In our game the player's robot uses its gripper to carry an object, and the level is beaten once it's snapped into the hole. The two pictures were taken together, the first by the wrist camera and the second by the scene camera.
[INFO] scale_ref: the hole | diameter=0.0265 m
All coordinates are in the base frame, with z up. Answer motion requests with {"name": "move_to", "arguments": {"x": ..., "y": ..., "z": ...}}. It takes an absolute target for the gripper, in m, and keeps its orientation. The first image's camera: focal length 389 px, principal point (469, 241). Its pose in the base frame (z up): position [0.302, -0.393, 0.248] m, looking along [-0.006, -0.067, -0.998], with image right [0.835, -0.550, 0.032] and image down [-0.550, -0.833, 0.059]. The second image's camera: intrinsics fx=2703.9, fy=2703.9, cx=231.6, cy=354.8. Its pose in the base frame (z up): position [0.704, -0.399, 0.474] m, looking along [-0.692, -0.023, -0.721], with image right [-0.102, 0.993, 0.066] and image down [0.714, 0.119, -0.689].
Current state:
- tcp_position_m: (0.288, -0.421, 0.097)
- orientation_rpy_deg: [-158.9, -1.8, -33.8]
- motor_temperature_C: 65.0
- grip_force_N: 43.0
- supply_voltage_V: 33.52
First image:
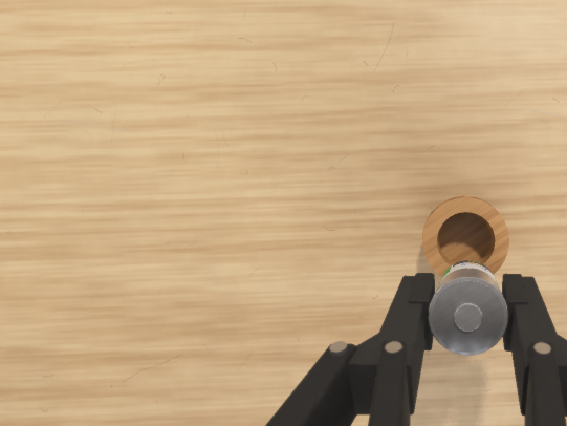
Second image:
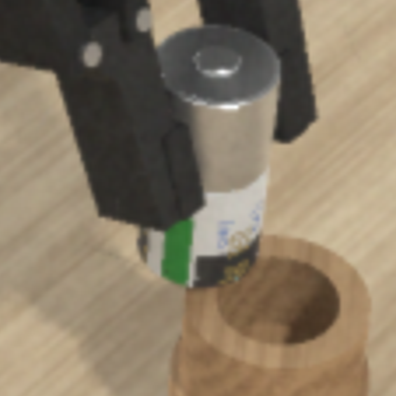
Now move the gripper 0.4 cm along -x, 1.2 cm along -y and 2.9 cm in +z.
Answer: {"name": "move_to", "arguments": {"x": 0.284, "y": -0.433, "z": 0.126}}
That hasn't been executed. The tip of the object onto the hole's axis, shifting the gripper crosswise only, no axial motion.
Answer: {"name": "move_to", "arguments": {"x": 0.299, "y": -0.403, "z": 0.097}}
